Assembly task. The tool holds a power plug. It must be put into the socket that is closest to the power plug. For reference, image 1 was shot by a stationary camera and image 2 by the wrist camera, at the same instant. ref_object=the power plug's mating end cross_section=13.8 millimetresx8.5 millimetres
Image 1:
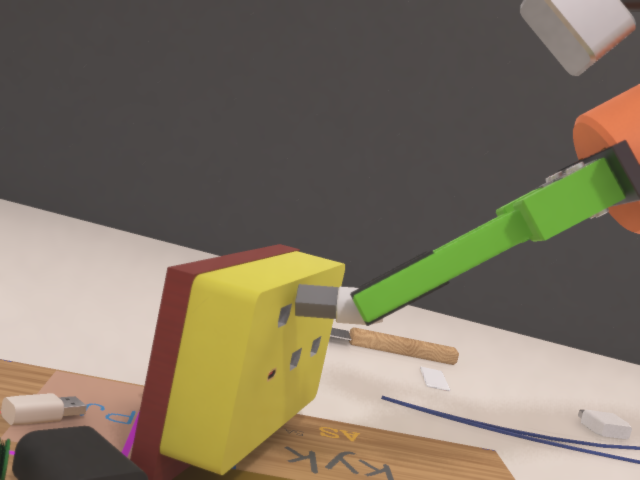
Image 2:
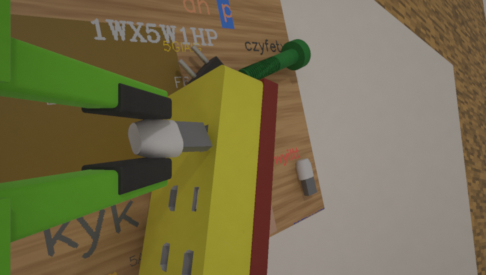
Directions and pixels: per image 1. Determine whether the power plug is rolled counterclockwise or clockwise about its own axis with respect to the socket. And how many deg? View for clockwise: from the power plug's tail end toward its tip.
24° counterclockwise
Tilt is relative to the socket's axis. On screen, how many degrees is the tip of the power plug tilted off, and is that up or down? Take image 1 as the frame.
11°, down
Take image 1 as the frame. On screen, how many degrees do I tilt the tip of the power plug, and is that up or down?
11°, up
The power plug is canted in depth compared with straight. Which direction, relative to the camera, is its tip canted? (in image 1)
Toward the camera
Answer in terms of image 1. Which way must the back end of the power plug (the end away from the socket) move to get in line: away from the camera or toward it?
Toward it
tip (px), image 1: (296, 301)
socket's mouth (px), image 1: (284, 315)
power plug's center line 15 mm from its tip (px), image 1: (331, 304)
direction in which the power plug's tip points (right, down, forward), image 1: [-1.00, -0.07, 0.05]
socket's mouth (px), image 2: (202, 138)
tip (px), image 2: (203, 138)
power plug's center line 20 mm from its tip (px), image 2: (169, 138)
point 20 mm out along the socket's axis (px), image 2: (167, 130)
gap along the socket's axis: 3 mm
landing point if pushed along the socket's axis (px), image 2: (209, 139)
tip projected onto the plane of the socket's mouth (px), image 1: (289, 299)
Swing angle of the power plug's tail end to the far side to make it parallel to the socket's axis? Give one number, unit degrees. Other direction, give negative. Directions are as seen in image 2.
12
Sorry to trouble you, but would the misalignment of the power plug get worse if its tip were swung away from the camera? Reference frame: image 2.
Yes
